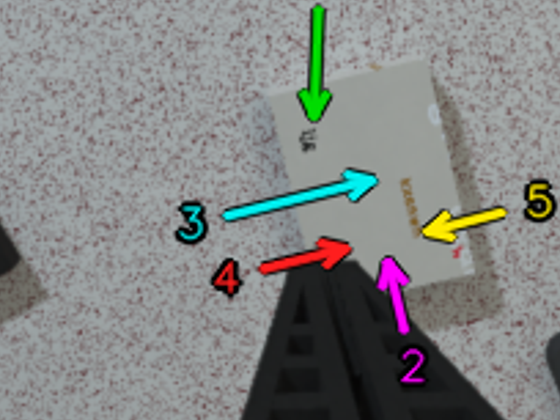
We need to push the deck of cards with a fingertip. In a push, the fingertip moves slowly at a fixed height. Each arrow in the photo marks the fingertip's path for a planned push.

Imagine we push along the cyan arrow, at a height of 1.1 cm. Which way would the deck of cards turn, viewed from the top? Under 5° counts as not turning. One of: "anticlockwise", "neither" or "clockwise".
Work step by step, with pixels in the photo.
The push goes from [227, 215] to [371, 180].
In the photo, it goes mostly right.
The center of mass is at [369, 180].
The push's line passes through the center of mass.
Pushing right, through the center of mass, slides it with almost no turn.
Answer: neither
